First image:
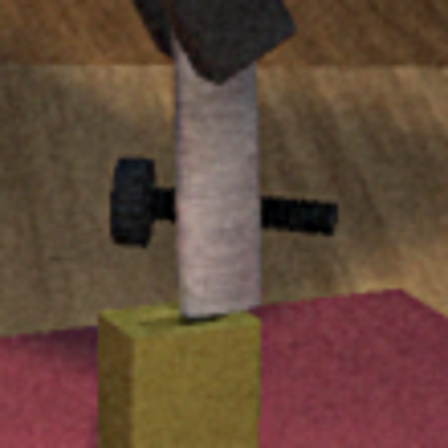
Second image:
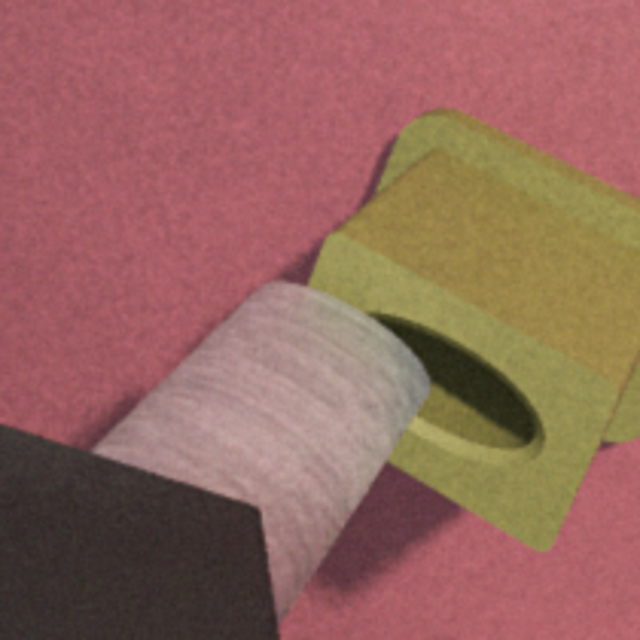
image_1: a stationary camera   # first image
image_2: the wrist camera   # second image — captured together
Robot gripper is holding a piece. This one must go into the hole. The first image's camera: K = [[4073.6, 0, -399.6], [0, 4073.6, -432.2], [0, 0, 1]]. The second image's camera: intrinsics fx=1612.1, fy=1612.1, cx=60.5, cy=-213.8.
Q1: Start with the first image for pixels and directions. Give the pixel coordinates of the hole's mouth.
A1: (179, 317)
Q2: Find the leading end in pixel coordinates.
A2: (220, 309)
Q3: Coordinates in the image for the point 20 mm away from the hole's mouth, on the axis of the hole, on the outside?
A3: (181, 138)
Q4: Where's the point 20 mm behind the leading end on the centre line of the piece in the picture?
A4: (216, 130)
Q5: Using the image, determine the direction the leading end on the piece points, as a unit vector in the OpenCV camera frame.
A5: [0.04, 0.99, 0.14]
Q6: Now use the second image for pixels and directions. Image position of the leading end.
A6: (341, 339)
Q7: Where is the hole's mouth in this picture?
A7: (435, 387)
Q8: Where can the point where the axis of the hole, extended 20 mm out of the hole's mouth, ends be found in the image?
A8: (294, 574)
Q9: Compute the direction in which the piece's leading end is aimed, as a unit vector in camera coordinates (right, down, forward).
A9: [0.46, -0.06, 0.89]
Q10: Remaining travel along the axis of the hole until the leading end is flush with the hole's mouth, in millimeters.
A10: 0.3 mm
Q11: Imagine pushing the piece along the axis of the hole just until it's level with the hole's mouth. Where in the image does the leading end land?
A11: (343, 337)
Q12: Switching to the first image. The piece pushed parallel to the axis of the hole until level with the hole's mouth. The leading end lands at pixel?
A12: (220, 311)
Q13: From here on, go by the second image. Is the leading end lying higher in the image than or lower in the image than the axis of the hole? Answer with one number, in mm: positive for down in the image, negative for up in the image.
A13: -1.6
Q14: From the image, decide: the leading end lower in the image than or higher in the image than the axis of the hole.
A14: higher
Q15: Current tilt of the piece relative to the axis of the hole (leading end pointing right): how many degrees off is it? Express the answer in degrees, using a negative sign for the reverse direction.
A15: -1
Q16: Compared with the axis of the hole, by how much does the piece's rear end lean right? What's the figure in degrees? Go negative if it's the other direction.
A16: 1
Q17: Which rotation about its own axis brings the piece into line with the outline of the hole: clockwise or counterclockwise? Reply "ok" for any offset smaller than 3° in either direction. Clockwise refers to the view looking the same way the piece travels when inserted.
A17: ok
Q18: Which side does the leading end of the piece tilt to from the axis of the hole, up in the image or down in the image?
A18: up
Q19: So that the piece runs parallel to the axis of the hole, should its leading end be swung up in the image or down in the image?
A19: down
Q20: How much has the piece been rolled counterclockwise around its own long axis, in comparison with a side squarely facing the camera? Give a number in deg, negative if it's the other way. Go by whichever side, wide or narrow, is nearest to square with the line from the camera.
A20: 14
